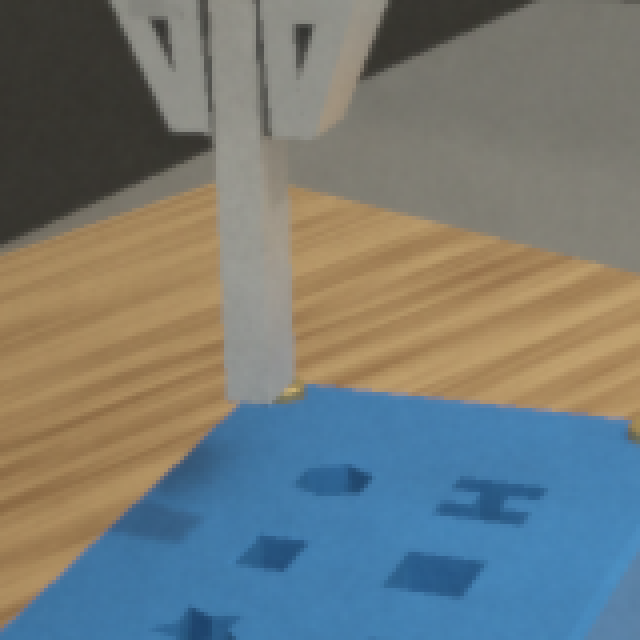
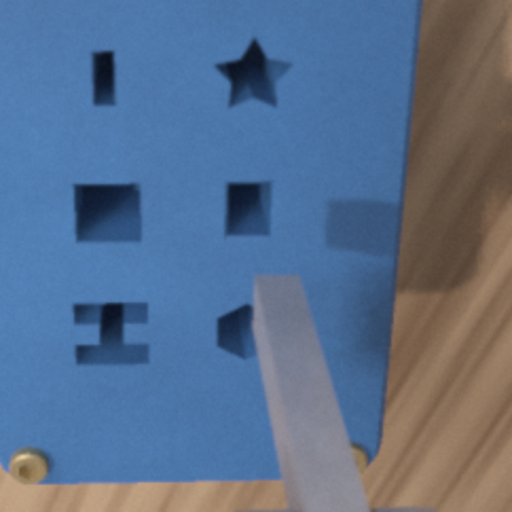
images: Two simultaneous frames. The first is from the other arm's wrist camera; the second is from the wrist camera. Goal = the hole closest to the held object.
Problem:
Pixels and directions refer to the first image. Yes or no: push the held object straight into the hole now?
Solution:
Yes. It's lined up and straight, so slide it straight in.
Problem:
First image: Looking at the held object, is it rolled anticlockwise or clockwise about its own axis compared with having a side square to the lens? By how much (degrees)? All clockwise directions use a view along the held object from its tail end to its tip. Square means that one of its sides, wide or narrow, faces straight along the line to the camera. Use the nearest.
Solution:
Can't tell exactly from this view: somewhere between 41.0 degrees clockwise and 13.0 degrees clockwise. A closer look or another angle would help.
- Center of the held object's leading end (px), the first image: (260, 391)
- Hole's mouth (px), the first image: (270, 550)
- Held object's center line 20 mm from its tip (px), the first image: (253, 208)
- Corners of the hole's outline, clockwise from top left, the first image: (260, 531), (309, 538), (281, 569), (232, 562)
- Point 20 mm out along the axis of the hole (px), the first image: (264, 381)
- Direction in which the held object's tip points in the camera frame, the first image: [0.07, 0.87, 0.49]
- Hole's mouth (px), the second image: (249, 211)
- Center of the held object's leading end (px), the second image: (275, 301)
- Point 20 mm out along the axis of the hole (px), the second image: (273, 308)
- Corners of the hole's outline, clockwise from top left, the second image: (228, 184), (272, 183), (270, 237), (227, 237)
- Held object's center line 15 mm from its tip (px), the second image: (300, 403)
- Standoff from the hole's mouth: 18.8 mm
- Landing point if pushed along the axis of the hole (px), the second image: (253, 211)
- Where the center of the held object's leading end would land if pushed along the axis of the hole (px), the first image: (267, 549)
